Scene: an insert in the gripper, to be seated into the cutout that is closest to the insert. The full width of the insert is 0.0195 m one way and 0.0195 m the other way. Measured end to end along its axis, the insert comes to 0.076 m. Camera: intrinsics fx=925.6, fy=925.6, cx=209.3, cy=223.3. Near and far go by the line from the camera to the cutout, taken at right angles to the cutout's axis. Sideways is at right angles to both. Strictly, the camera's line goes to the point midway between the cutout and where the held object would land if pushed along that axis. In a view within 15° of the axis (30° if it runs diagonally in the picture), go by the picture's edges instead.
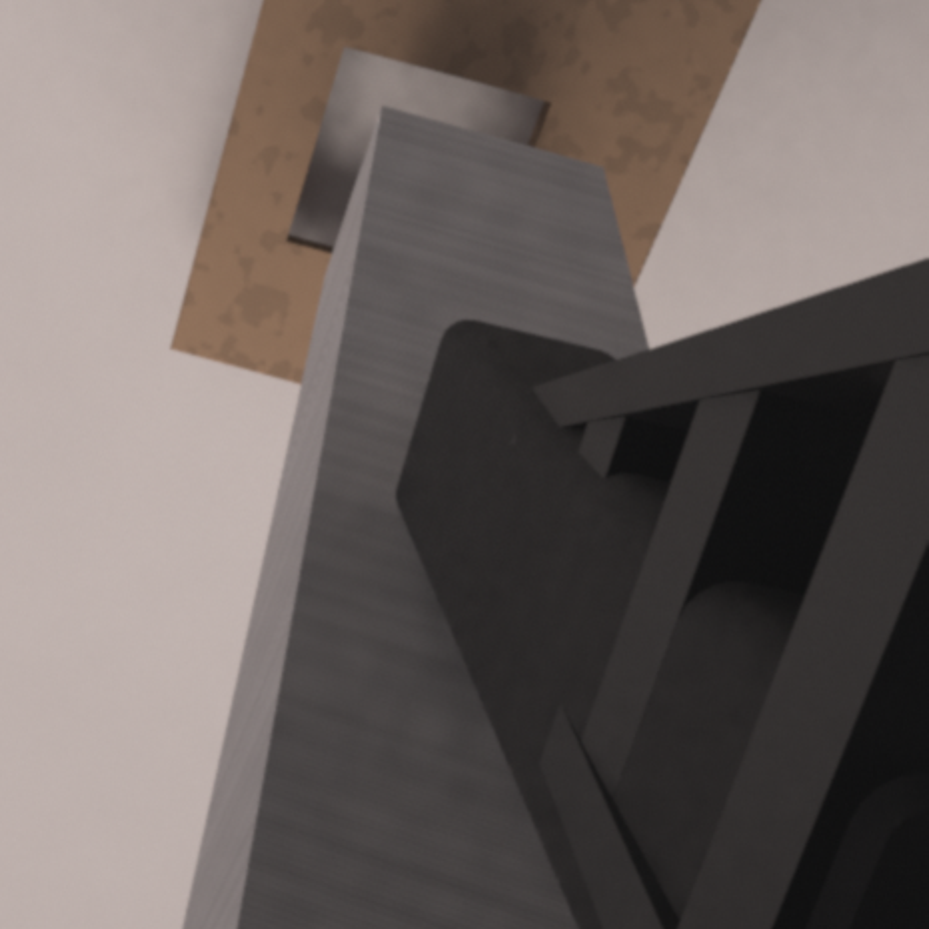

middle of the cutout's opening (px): [414, 174]
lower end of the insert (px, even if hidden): [453, 219]
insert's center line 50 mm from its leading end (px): [442, 749]
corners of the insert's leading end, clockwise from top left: [392, 114], [582, 168], [509, 314], [340, 264]
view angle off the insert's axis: 32°
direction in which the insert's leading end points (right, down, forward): [0.23, -0.53, 0.82]
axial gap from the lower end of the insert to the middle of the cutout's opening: 13.5 mm
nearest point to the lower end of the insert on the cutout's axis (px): [431, 212]
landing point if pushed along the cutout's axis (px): [433, 180]

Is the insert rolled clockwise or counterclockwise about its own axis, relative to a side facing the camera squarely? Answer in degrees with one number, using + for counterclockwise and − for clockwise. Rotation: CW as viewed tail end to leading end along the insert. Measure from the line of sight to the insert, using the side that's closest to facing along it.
-18

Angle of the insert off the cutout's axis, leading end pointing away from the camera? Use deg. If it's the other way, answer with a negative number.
-9

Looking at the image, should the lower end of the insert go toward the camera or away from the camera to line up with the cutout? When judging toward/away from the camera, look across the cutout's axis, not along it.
toward

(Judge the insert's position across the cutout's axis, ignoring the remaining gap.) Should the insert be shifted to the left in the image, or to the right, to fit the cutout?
It should be shifted to the left.
